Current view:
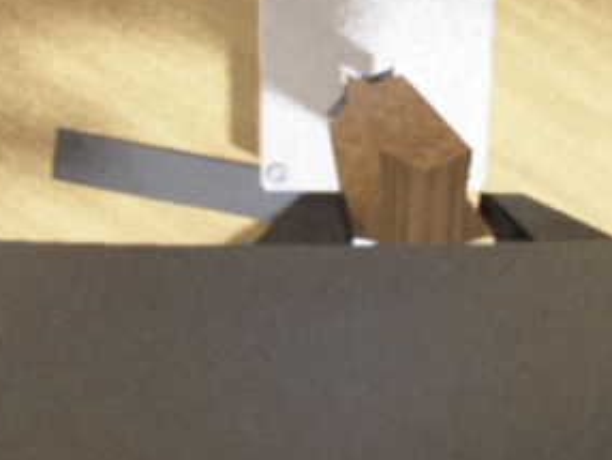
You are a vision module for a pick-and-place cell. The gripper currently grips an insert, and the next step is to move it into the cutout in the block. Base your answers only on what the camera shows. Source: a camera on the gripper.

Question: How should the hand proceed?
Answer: It's lined up and straight, so guide it straight in.
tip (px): (373, 111)
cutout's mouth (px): (367, 101)
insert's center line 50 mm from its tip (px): (396, 158)
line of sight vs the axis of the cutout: 11.8°
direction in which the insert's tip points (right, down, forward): [0.01, -0.24, 0.97]
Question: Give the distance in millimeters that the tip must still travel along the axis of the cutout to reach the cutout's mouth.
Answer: Can't tell exactly from nearly end-on: probably 4 to 27 mm. A side view would settle it.
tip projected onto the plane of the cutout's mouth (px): (368, 101)
